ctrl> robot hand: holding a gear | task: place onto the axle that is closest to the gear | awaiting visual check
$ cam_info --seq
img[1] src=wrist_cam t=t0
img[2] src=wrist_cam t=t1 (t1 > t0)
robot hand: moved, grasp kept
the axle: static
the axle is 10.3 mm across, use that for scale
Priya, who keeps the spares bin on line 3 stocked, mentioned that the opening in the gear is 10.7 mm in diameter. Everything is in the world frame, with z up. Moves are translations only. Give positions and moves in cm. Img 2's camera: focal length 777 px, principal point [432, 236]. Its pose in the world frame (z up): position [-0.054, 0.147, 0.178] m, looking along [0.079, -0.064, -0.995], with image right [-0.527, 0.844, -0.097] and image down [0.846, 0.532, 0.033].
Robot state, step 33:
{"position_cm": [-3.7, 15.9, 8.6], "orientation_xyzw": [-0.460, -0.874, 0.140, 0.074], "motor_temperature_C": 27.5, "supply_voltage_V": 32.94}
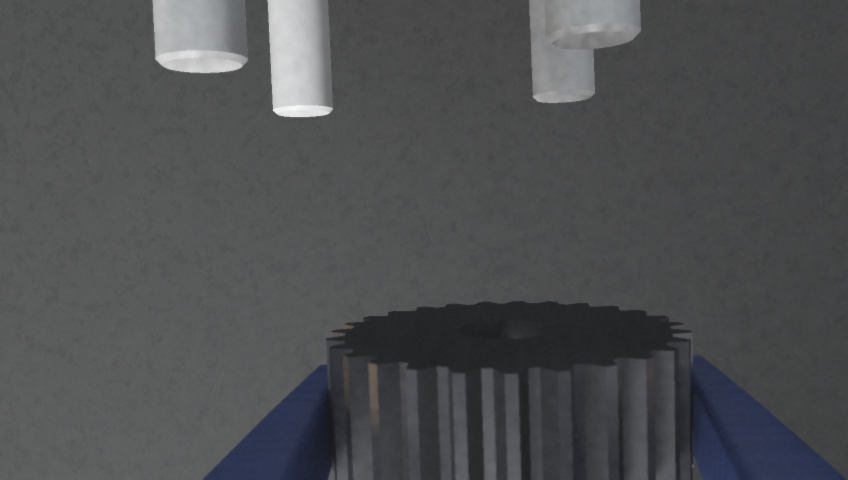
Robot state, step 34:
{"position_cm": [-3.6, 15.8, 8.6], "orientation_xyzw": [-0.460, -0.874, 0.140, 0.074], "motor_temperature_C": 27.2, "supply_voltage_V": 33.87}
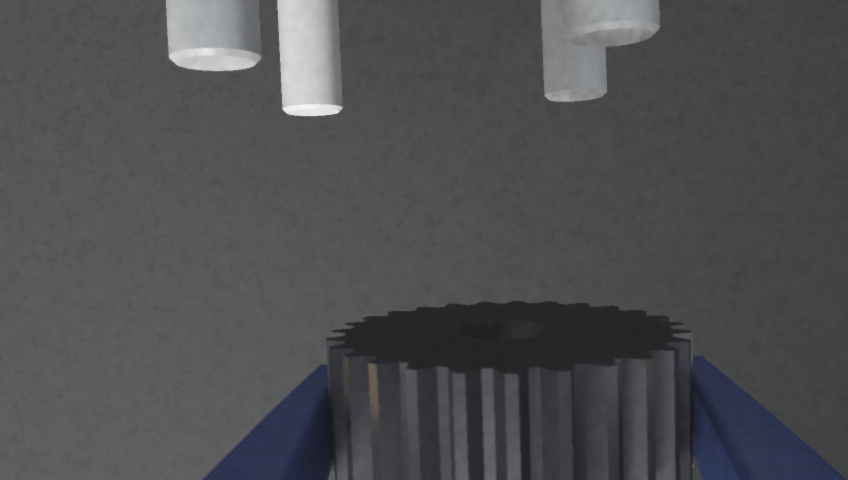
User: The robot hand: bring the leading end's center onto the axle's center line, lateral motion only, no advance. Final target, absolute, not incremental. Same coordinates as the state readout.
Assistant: [-4.3, 16.9, 8.6]

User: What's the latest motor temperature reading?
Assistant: 27.2 C
